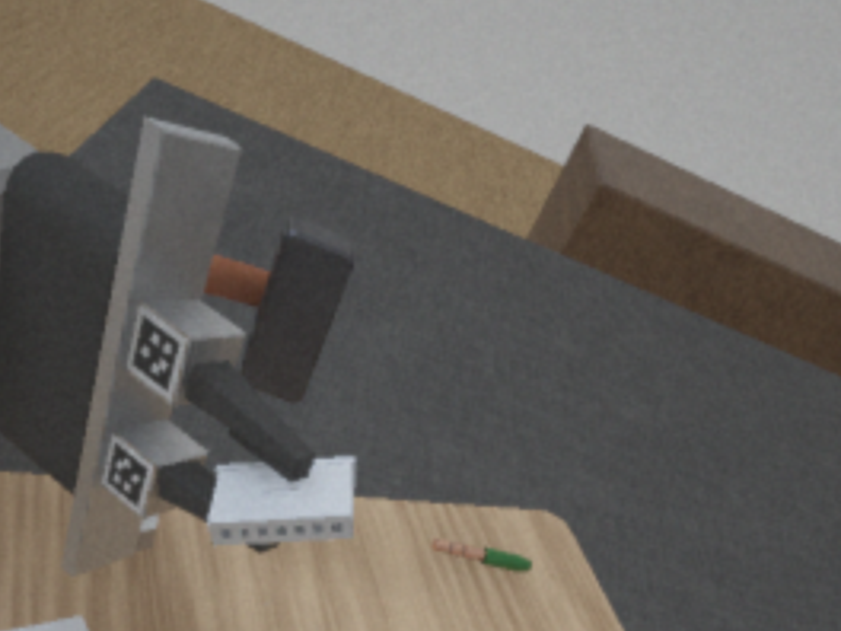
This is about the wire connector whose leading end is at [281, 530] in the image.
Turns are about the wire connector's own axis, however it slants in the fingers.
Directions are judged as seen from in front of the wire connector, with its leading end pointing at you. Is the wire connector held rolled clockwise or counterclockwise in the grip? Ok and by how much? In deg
Counterclockwise, 26 degrees
